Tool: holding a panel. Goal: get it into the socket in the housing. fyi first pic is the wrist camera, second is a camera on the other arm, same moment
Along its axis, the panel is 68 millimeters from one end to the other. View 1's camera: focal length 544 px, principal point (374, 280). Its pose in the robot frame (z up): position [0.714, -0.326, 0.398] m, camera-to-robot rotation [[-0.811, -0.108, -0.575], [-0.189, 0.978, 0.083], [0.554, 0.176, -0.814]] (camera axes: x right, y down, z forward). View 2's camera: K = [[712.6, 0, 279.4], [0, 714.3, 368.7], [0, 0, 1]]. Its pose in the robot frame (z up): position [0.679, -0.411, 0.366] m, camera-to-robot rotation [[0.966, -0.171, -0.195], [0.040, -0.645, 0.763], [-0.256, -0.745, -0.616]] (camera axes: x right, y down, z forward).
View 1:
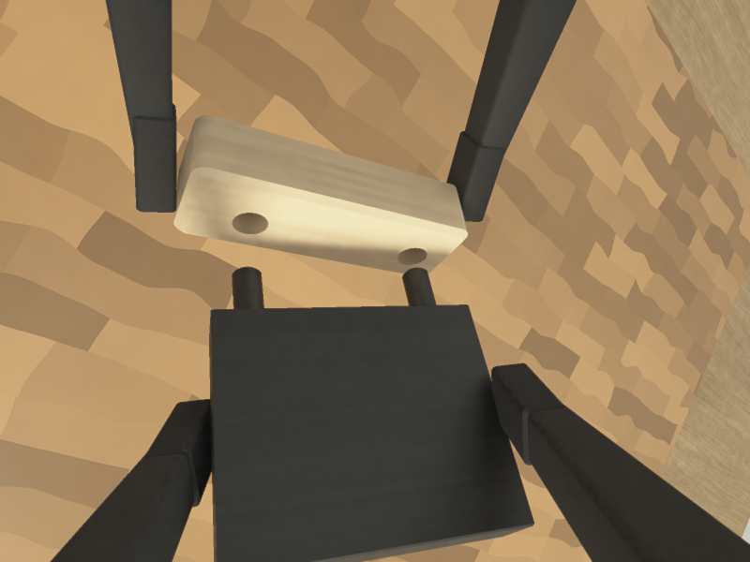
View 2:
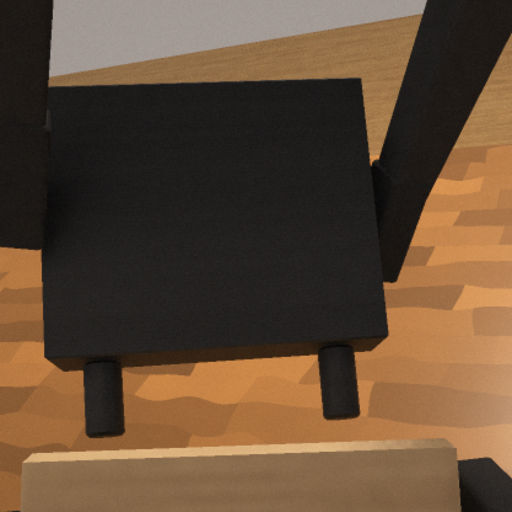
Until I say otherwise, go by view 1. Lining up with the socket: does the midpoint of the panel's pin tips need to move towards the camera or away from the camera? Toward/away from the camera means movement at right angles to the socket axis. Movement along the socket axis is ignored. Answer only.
towards

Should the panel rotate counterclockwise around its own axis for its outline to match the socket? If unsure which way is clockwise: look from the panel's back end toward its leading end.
no

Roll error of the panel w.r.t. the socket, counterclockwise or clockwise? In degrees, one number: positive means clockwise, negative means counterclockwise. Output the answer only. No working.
-12

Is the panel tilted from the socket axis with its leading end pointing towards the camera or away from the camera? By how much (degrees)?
0°

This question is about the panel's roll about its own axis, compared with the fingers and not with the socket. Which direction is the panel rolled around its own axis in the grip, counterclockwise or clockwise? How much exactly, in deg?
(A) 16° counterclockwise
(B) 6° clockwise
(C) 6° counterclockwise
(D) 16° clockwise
D
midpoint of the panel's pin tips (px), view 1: (334, 273)
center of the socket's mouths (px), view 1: (337, 241)
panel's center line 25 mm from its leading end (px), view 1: (349, 360)
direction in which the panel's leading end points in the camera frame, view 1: [-0.18, -0.84, 0.51]
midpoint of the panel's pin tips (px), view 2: (225, 427)
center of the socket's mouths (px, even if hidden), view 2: (229, 451)
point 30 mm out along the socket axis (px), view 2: (227, 290)
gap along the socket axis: 5 mm
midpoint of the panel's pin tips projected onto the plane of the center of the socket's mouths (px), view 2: (226, 453)
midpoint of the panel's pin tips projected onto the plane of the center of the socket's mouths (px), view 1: (333, 257)

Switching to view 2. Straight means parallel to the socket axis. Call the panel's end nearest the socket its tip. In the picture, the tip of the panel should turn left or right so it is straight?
left

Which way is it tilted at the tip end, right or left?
right

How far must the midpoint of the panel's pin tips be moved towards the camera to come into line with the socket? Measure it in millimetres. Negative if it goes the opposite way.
7

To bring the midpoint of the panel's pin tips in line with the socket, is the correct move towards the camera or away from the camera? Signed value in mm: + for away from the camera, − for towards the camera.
-7
